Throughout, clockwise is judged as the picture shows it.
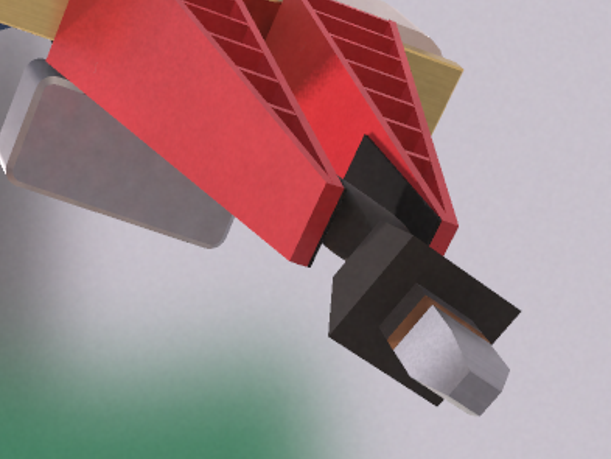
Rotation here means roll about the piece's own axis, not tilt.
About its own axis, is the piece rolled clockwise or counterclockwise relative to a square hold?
Clockwise
